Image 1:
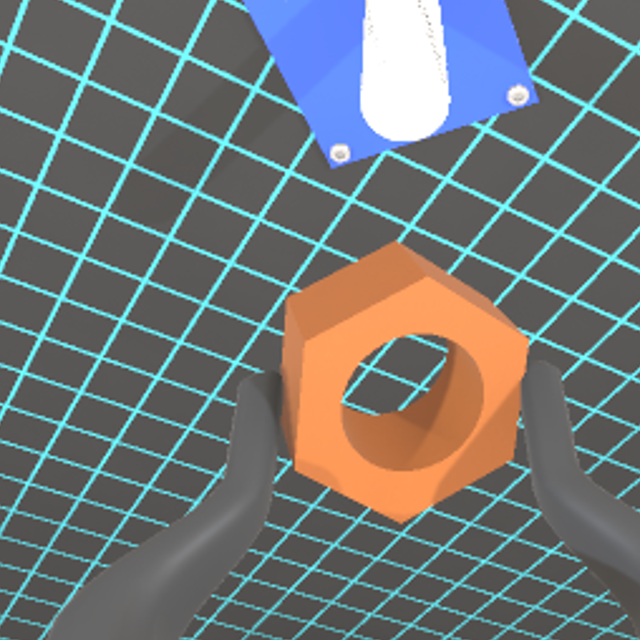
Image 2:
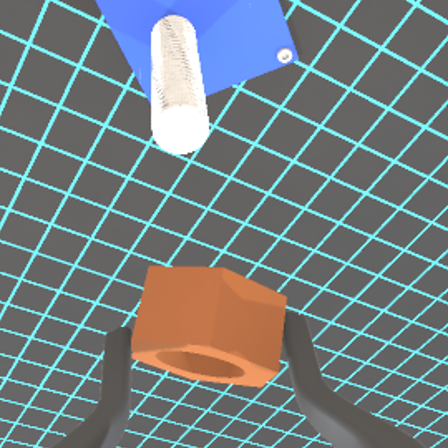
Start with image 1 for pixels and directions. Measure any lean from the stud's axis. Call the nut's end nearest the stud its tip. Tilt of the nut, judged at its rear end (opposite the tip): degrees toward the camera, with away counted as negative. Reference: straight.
23°
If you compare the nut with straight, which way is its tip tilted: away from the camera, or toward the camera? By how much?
Away from the camera, 23 degrees
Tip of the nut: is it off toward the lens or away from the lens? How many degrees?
Away from the lens, 23°
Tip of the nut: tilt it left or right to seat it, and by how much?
Right by 15°
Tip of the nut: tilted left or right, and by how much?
Left by 15°
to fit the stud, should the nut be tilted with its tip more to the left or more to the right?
right
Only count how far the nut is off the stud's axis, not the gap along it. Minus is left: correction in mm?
4.6 mm
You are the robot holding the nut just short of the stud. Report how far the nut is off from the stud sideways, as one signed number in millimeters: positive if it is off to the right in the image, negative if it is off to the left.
-4.6 mm
